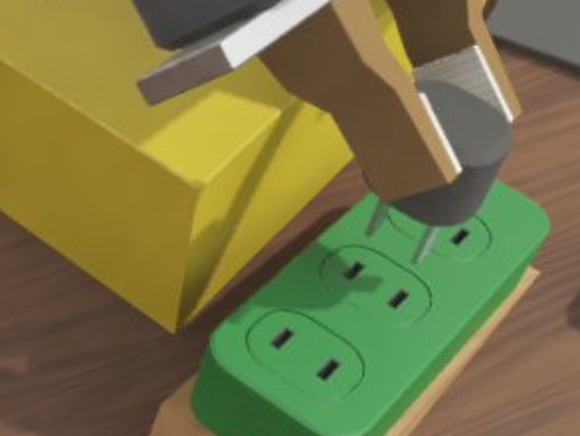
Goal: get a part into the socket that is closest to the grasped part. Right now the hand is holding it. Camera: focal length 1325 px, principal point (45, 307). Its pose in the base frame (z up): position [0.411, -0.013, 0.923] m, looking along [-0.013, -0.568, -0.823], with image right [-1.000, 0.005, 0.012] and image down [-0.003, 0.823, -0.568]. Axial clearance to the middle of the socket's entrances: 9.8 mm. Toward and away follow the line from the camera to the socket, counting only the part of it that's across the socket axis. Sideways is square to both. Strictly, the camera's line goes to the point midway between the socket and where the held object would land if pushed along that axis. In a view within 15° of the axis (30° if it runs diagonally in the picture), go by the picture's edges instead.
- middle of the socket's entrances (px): (375, 284)
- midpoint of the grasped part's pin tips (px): (395, 244)
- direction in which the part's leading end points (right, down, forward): [-0.11, 0.66, 0.74]
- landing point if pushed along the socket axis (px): (382, 273)
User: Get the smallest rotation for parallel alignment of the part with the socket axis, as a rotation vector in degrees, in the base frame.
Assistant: [2, -2, 0]
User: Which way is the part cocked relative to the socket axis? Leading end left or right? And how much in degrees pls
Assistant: right, 0.7°
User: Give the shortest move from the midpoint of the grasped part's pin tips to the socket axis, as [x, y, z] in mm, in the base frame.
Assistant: [2.4, 4.0, 0.9]
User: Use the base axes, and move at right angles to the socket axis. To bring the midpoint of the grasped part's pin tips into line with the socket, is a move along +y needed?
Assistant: yes
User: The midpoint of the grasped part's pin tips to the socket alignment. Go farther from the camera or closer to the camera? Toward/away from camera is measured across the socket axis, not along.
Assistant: closer
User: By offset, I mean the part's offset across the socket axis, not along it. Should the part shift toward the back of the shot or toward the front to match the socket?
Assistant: Toward the front
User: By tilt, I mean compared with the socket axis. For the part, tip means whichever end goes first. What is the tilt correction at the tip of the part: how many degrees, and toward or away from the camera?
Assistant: 2.4° toward the camera
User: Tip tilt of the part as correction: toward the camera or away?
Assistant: As correction, the tip should be tilted 2.4° toward the camera.
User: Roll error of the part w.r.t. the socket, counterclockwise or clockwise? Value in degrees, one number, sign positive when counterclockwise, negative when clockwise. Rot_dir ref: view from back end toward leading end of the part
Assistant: 0.8
